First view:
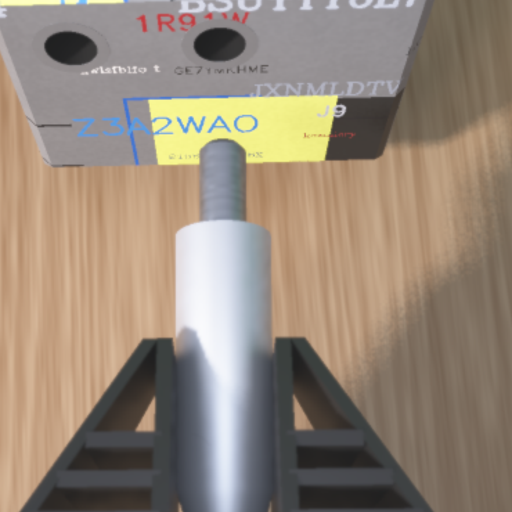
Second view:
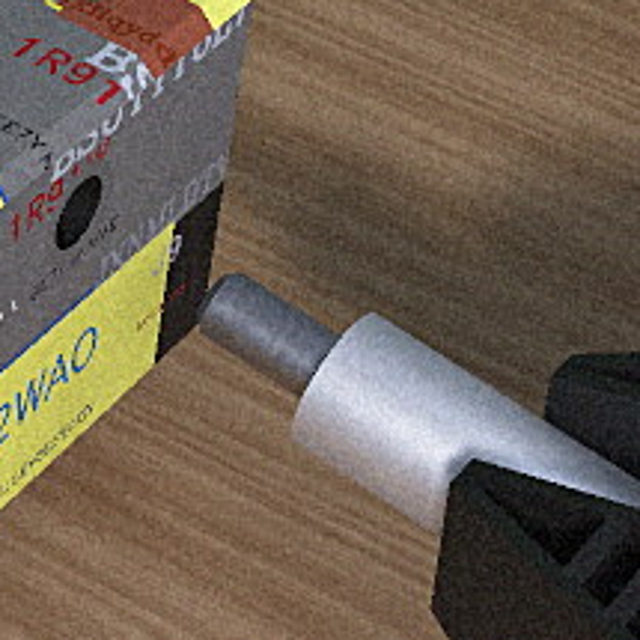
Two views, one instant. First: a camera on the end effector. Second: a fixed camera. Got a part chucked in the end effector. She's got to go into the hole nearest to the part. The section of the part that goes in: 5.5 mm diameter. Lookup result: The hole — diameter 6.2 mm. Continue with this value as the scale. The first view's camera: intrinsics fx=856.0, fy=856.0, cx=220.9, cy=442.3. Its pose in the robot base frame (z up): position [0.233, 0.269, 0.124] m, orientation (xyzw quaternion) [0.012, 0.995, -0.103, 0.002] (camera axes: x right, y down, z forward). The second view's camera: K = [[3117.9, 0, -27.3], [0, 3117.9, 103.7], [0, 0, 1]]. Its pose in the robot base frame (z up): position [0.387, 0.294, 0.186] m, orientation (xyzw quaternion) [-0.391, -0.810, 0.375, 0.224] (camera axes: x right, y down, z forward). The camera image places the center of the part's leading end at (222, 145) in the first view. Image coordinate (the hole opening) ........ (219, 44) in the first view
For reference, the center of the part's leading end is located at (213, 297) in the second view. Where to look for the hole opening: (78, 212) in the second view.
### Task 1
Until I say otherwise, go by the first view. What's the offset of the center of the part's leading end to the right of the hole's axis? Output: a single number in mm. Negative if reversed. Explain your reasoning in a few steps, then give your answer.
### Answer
Tip at (222, 145), hole at (219, 44)
Gap along the axis ≈ 12.3 mm
Pushed straight in, it lands at (220, 52)
Its miss has a component of 0.2 px to the right
Scale that way ≈ 8.4 px/mm
Offset = 0.2 / 8.4 = 0.0 mm
Answer: 0.0
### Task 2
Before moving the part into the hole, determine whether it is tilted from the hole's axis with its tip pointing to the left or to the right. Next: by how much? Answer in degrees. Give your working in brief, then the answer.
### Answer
Tip at (222, 145)
30 mm back along its center line: (224, 399)
If it were straight, that would be at (228, 393)
The difference has a component of 4.7 px to the left
At about 8.96 px/mm, that's 4.7 / 8.96 = 0.5 mm
Its back end leans asin(0.5 / 30) = 1° that way, so its tip points to the right
Answer: 1° right
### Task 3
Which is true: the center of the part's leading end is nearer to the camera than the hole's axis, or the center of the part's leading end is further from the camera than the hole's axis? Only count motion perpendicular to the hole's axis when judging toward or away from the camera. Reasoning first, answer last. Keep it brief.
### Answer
The first view: tip at (222, 145), hole at (219, 44)
The second view: tip at (213, 297), hole at (78, 212)
Let g be the gap along the axis, d the offset away from the first view's camera, and s the offset to the right in the first view
s ≈ 0.0 mm
In the first view it looks 10.7 mm out along the axis: 0.8 g + 0.6 d = 10.7
In the second view it looks 0.9 mm across the axis (down is positive): 0.71 d - 0.7 s = 0.9
Solving: g = 12.4 mm, d = 1.3 mm
Answer: further
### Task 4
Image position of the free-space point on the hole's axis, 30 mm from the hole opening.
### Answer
(225, 283)
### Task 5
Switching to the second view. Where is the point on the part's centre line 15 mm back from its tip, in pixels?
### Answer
(380, 406)
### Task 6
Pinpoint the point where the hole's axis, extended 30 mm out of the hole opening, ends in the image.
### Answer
(421, 392)
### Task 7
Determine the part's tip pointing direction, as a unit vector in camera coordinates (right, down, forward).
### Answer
[-0.78, -0.50, 0.37]
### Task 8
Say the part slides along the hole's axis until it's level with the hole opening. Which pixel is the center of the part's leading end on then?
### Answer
(77, 225)
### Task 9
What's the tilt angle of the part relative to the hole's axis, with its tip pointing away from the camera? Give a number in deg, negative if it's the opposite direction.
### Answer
-4
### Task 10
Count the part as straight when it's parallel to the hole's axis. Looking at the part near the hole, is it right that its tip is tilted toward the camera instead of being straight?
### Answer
Yes
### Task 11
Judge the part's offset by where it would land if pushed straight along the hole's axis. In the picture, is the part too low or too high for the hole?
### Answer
It's too low in the picture.
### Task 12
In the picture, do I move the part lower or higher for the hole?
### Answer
Move it higher in the picture.
